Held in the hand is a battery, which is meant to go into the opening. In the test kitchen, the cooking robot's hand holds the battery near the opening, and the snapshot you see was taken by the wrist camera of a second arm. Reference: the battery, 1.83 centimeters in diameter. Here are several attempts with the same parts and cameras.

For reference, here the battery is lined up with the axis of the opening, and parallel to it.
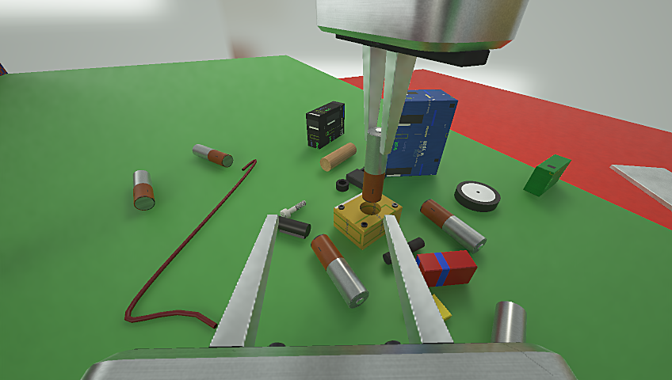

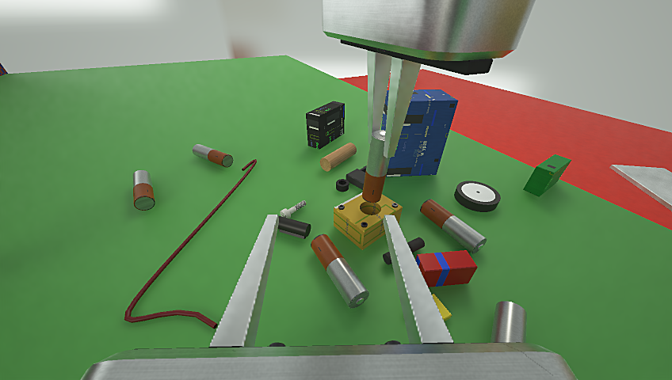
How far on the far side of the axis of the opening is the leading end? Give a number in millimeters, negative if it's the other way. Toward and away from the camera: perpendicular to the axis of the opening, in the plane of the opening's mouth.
5
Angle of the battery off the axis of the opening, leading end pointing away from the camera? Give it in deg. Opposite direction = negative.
2.2
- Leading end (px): [371, 196]
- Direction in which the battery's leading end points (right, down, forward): [-0.06, 0.76, 0.64]

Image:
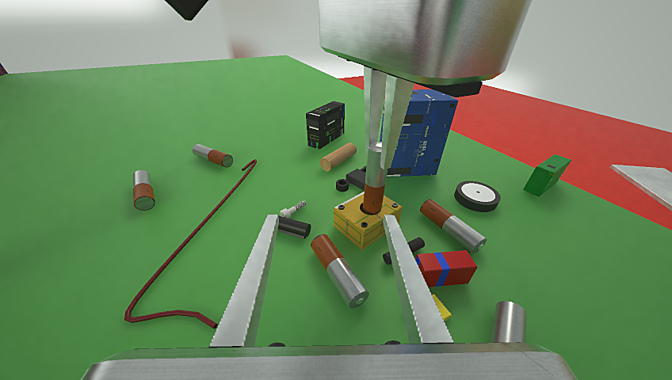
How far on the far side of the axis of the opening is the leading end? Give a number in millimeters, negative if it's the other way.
1
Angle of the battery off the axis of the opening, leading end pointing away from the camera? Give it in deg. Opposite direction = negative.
0.4
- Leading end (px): [372, 207]
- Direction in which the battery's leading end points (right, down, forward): [0.00, 0.79, 0.61]

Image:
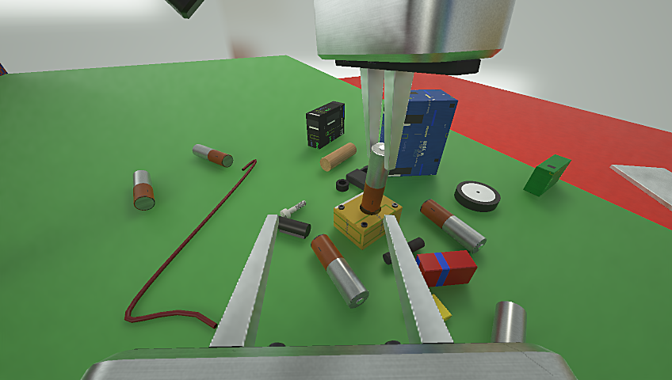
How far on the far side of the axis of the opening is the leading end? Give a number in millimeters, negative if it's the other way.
2
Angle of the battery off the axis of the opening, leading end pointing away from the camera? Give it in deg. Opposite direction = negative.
6.0
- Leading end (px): [370, 205]
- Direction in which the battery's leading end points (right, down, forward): [-0.06, 0.72, 0.69]

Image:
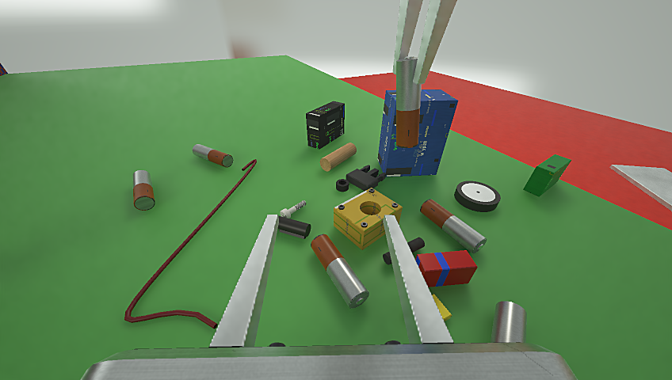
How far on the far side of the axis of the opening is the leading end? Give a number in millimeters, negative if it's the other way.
18
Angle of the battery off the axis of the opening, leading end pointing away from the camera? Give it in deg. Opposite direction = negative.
-3.6
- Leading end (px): [407, 144]
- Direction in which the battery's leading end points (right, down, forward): [0.12, 0.84, 0.52]

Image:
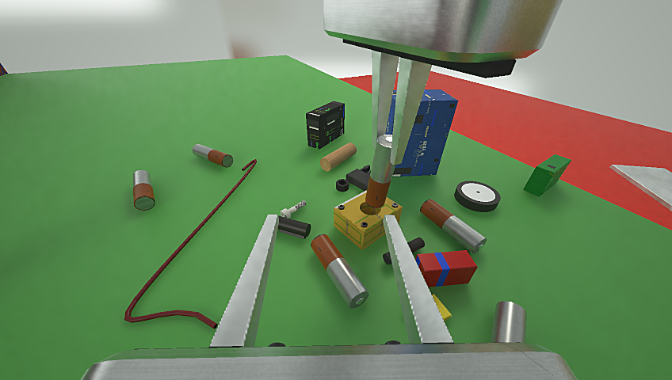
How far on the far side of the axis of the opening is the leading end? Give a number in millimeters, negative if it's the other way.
-4
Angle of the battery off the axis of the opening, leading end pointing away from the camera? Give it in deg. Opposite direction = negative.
6.3
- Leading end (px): [374, 201]
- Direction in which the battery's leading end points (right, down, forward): [-0.06, 0.71, 0.70]

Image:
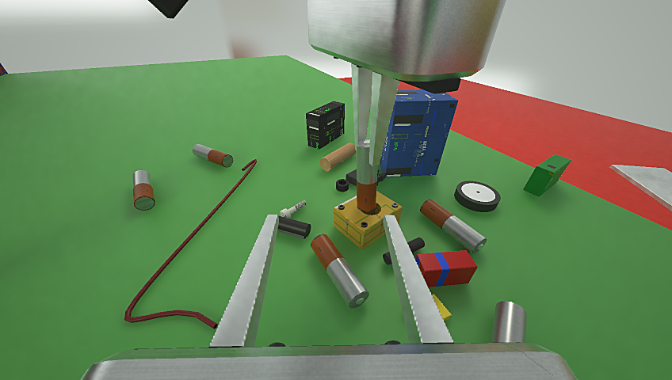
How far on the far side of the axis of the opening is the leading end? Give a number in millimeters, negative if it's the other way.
1
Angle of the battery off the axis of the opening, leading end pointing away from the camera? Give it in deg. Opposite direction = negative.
-2.5
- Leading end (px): [366, 206]
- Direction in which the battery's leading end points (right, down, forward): [0.05, 0.83, 0.56]

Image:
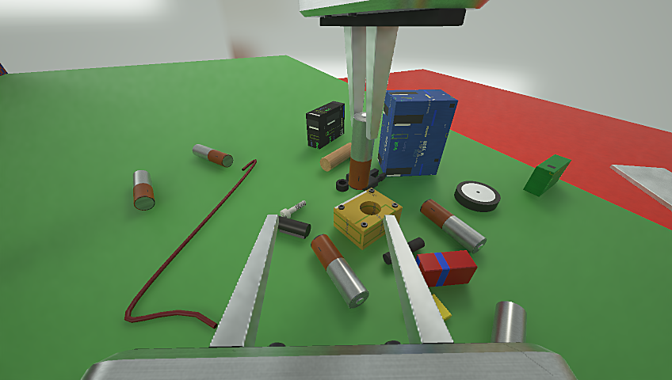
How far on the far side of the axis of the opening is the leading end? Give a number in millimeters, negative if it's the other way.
3
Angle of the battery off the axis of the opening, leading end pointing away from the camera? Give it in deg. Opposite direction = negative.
2.9
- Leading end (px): [358, 184]
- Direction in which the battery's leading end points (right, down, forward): [-0.03, 0.76, 0.65]
